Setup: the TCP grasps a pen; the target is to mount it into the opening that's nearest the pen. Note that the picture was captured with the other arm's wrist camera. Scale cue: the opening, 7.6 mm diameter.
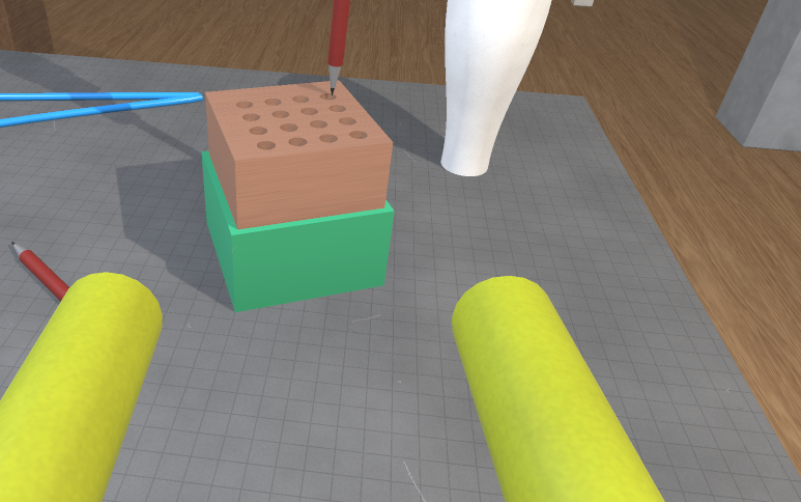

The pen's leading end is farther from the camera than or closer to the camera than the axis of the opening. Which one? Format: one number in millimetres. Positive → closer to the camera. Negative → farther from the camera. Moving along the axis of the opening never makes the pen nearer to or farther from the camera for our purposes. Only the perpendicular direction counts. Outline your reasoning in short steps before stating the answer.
Bottom at (331, 94), opening at (328, 96)
Gap along the axis ≈ 0.2 mm
Pushed straight in, it lands at (331, 95)
Its miss has a component of 1.6 px farther from the camera
Scale that way ≈ 0.89 px/mm
Offset = 1.6 / 0.89 = 1.8 mm
Answer: -1.8

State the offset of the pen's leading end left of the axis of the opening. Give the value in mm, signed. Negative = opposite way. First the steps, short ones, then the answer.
Bottom at (331, 94), opening at (328, 96)
Gap along the axis ≈ 0.2 mm
Pushed straight in, it lands at (331, 95)
Its miss has a component of 3.7 px right
Scale that way ≈ 2.17 px/mm
Offset = 3.7 / 2.17 = 1.7 mm
Answer: -1.7

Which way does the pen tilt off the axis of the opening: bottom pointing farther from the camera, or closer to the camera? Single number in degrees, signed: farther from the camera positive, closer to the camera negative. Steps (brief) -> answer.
Bottom at (331, 94)
30 mm back along its center line: (338, 31)
If it were straight, that would be at (335, 29)
The difference has a component of 1.3 px closer to the camera
At about 0.75 px/mm, that's 1.3 / 0.75 = 1.7 mm
Its top leans asin(1.7 / 30) = 3° that way, so its bottom points farther from the camera
Answer: 3

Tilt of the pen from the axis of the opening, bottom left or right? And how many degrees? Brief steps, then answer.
Bottom at (331, 94)
30 mm back along its center line: (338, 31)
If it were straight, that would be at (335, 29)
The difference has a component of 3.0 px right
At about 2.31 px/mm, that's 3.0 / 2.31 = 1.3 mm
Its top leans asin(1.3 / 30) = 2° that way, so its bottom points left
Answer: left, 2 deg

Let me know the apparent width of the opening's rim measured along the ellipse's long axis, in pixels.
16 px

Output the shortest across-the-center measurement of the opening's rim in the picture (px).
7 px

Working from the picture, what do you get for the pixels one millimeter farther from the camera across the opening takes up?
0.9

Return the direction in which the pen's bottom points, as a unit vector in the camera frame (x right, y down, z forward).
[-0.08, 0.76, 0.64]
